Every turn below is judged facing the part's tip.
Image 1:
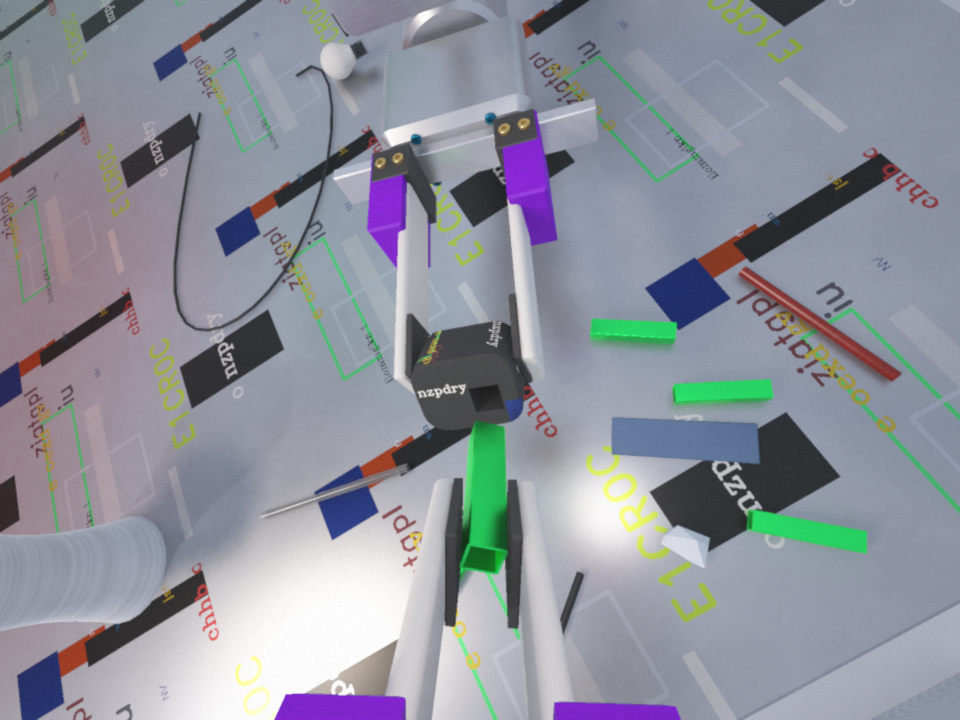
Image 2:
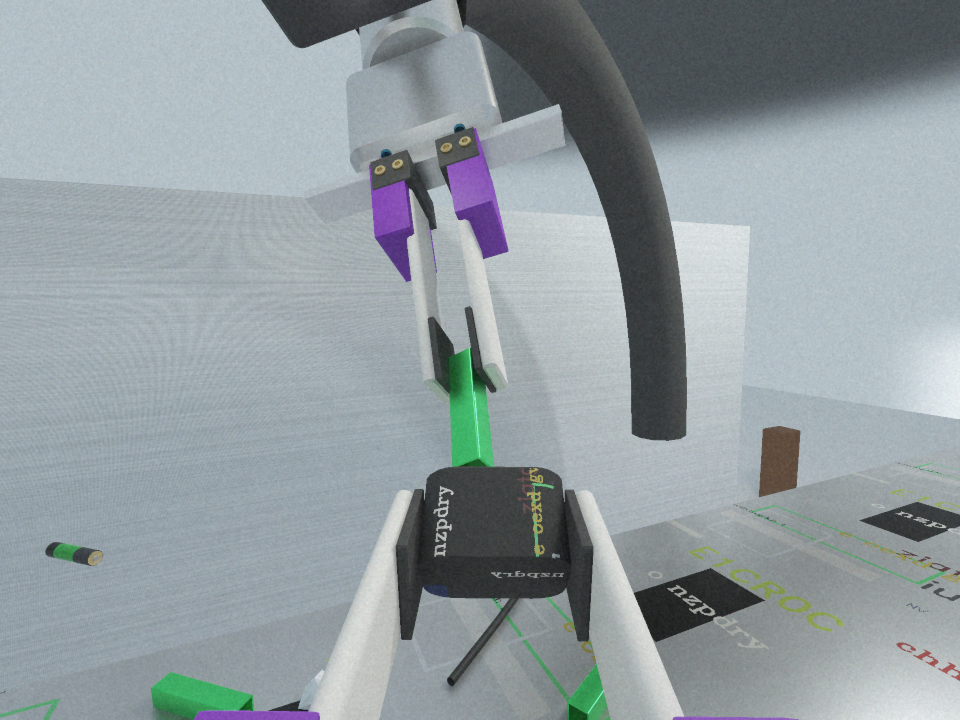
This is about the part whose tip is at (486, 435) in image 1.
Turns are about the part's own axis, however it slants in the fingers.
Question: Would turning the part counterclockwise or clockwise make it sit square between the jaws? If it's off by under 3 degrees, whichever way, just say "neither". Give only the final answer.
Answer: clockwise
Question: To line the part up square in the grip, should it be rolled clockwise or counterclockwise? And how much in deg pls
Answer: clockwise, 13 degrees
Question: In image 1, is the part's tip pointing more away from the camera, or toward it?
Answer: away
